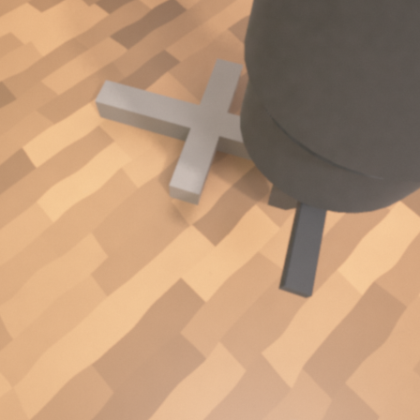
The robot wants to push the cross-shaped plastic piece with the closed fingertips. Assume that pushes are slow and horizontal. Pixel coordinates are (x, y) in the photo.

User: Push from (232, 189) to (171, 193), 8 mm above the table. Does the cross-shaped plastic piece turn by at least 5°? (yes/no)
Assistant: yes
